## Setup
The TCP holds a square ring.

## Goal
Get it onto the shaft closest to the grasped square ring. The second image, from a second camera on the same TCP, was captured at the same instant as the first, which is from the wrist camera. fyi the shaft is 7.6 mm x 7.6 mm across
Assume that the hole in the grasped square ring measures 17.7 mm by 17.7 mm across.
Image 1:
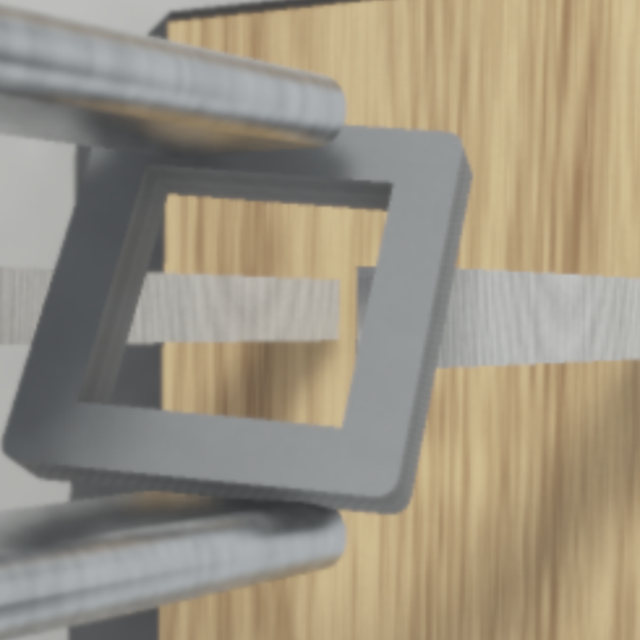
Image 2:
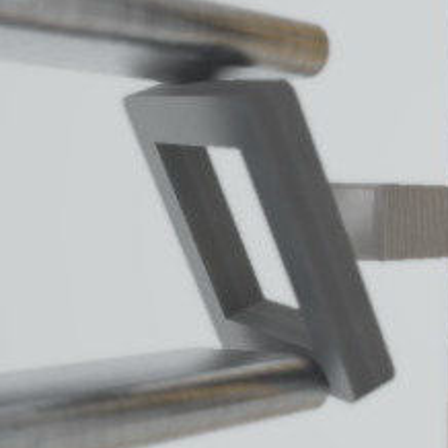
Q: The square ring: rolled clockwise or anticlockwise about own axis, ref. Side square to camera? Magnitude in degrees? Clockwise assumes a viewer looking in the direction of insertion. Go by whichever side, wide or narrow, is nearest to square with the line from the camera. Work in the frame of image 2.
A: Clockwise, 16°
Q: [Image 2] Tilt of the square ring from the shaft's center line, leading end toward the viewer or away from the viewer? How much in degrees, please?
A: Toward, 24°
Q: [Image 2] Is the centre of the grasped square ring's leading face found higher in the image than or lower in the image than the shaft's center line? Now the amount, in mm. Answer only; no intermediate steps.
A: 0.0 mm
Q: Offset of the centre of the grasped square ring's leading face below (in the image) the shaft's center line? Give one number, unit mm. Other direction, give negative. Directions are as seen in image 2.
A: 0.0
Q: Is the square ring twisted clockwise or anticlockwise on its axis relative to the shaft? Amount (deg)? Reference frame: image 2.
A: Anticlockwise, 1°
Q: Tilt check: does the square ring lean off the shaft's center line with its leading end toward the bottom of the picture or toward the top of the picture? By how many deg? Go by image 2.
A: Up, 24°
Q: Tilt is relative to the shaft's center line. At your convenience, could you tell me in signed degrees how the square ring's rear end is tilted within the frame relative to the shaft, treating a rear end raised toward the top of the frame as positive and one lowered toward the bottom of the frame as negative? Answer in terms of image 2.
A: -24°
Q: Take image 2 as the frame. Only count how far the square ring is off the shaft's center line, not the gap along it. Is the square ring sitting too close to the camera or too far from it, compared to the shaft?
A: Too close
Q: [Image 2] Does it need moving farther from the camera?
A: Yes.
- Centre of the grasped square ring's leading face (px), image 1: (259, 316)
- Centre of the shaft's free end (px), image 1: (389, 316)
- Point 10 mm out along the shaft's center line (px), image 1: (300, 316)
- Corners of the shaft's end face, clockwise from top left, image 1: (358, 275), (423, 275), (422, 359), (356, 356)
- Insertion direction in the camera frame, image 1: [0.49, 0.00, 0.87]
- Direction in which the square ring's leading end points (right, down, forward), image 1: [0.08, 0.41, 0.91]
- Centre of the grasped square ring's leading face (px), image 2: (275, 221)
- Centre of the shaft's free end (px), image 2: (347, 221)
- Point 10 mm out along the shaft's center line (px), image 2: (276, 221)
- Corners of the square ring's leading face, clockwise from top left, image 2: (162, 80), (293, 77), (401, 381), (261, 330)
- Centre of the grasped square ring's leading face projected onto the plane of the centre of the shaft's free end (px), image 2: (361, 221)
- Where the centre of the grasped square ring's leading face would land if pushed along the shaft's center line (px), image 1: (371, 316)
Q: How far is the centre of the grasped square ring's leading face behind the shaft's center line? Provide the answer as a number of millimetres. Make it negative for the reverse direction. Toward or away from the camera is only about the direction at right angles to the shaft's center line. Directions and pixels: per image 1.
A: 1.8
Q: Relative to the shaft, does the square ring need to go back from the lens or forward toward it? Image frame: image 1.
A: Forward toward the lens, 1.8 mm.
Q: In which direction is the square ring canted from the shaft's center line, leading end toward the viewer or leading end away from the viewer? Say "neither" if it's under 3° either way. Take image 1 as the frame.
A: Away
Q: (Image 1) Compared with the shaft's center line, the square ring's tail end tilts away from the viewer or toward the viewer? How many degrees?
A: Toward, 24°
